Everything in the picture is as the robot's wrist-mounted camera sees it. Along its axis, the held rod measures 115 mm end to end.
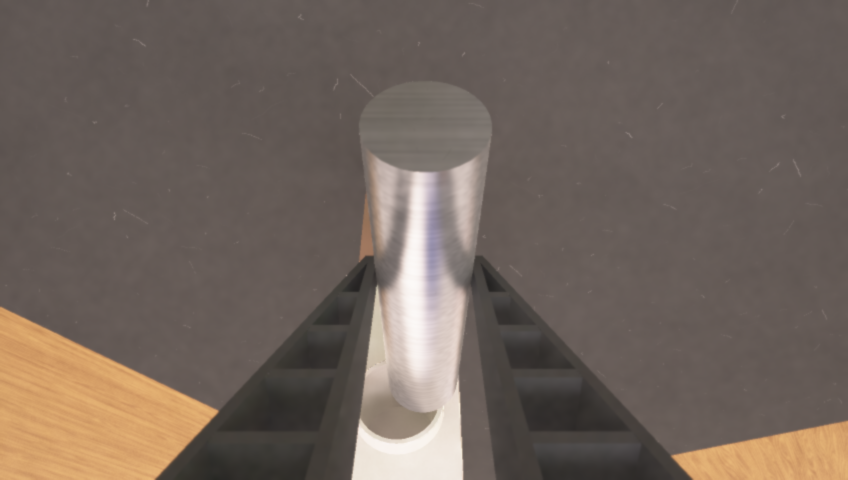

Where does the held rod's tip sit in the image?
[422, 378]
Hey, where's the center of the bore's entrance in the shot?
[397, 399]
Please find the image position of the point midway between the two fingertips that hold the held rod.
[424, 263]
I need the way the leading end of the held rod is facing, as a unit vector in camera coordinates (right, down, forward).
[-0.01, 0.59, 0.81]
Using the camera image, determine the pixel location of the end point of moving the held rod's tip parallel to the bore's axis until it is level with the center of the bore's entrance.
[422, 389]
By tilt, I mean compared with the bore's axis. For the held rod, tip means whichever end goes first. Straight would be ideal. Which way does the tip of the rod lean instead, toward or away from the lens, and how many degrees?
Away from the lens, 5°
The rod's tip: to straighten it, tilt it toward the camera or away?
Toward, by 5°.
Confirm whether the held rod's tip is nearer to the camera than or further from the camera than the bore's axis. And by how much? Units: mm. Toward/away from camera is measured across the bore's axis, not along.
3.1 mm further
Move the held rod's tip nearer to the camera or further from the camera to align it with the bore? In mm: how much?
3.1 mm nearer
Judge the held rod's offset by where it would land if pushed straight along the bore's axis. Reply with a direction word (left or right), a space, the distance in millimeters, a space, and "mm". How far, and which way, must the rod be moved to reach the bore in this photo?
left 8.9 mm
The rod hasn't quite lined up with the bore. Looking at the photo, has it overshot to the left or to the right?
It has overshot to the right.
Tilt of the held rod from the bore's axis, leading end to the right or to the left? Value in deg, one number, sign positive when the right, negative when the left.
0
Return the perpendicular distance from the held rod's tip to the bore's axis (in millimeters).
9.4
